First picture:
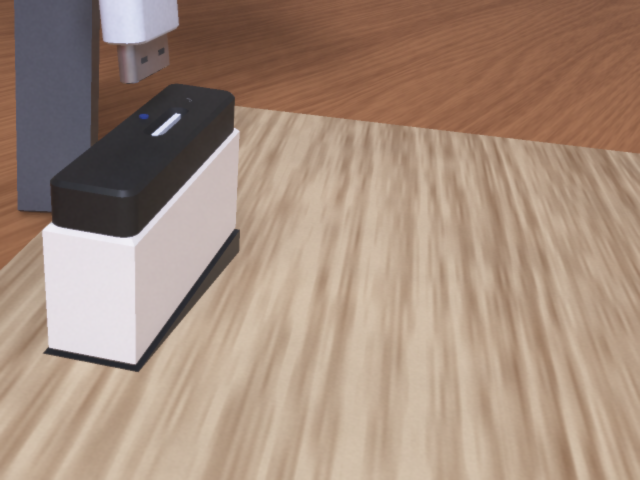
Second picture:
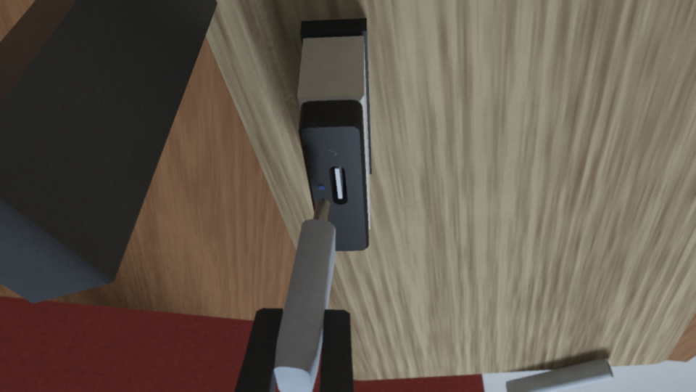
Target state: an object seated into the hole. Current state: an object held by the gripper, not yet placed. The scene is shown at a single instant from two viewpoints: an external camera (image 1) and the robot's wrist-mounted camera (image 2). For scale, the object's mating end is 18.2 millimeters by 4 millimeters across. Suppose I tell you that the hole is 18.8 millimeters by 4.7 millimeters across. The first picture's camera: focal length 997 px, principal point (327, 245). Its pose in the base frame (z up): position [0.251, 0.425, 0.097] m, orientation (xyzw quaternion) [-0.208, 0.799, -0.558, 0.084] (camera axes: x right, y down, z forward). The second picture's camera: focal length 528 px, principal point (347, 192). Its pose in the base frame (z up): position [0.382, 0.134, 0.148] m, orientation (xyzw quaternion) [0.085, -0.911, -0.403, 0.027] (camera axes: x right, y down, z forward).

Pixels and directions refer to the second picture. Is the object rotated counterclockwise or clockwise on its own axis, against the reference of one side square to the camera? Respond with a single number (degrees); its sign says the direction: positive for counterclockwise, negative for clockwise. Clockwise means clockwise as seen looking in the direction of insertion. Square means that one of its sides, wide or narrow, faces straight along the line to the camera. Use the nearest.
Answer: +7
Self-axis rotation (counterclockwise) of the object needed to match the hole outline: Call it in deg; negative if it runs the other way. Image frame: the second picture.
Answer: +4
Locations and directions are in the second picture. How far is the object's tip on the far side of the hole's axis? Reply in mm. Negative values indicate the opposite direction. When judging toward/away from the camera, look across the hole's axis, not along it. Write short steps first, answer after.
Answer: The second picture: tip at (323, 217), hole at (338, 186)
The first picture: tip at (145, 73), hole at (166, 120)
Let g be the gap along the axis, d the offset away from the second picture's camera, and s the offset to the right in the second picture
s ≈ -4.0 mm
In the second picture it looks 9.1 mm out along the axis: 0.79 g + 0.61 d + 0.01 s = 9.1
In the first picture it looks 9.8 mm out along the axis: 0.94 g - 0.31 d - 0.15 s = 9.8
Solving: g = 10.3 mm, d = 1.6 mm
Answer: +1.6
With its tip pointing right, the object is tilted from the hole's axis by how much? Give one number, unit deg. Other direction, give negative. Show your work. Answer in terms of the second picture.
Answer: Tip at (323, 217)
30 mm back along its center line: (306, 312)
If it were straight, that would be at (318, 314)
The difference has a component of 12.6 px left
At about 3.92 px/mm, that's 12.6 / 3.92 = 3.2 mm
Its rear end leans asin(3.2 / 30) = 6° that way, so its tip points right
Answer: +6
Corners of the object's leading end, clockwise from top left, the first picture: (117, 83), (155, 63), (172, 64), (135, 84)
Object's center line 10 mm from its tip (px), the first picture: (141, 25)
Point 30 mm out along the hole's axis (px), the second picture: (335, 275)
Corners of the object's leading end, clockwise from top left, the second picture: (316, 197), (330, 199), (330, 235), (317, 233)
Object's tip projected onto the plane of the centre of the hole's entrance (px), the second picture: (325, 189)
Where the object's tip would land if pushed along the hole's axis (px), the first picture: (146, 119)
